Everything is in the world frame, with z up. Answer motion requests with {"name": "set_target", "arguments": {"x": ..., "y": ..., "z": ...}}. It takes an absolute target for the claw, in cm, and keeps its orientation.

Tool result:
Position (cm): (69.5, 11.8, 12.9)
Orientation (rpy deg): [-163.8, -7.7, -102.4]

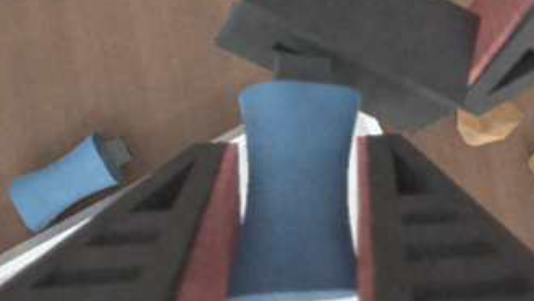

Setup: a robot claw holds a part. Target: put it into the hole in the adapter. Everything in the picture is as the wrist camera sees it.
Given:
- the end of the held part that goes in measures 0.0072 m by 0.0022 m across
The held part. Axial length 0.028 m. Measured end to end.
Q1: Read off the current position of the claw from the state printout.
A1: (69.5, 11.8, 12.9)
